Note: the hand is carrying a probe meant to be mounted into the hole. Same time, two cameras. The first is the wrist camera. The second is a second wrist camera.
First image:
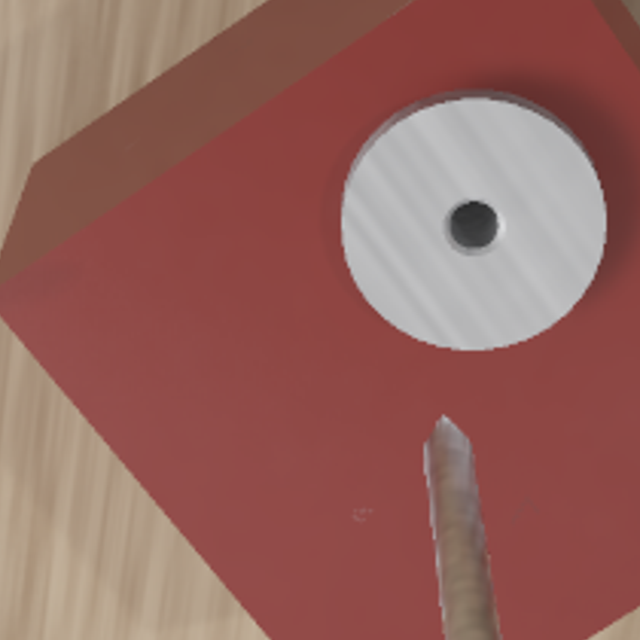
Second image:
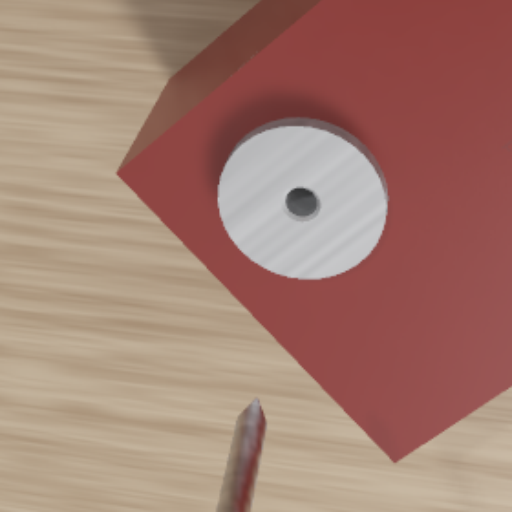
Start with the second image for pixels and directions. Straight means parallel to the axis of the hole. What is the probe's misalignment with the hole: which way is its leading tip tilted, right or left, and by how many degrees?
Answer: Left, 1.8 degrees
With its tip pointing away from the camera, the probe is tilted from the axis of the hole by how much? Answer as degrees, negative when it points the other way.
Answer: +2.2
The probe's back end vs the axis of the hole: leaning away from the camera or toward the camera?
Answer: toward
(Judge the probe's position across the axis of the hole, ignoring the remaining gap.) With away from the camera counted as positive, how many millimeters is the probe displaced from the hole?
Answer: 3 mm
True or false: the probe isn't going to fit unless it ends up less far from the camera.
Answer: True
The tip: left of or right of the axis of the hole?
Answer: right
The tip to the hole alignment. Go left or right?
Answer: left
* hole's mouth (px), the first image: (474, 227)
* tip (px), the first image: (443, 419)
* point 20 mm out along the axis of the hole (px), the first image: (490, 340)
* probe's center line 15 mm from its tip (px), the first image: (461, 554)
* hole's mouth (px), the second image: (300, 203)
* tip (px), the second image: (256, 399)
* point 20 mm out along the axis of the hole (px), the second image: (274, 297)
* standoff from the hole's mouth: 3.2 cm
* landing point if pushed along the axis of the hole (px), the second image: (302, 231)
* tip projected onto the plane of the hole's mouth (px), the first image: (426, 223)
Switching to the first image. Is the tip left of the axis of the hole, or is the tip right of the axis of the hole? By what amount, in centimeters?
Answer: 0.3 cm left
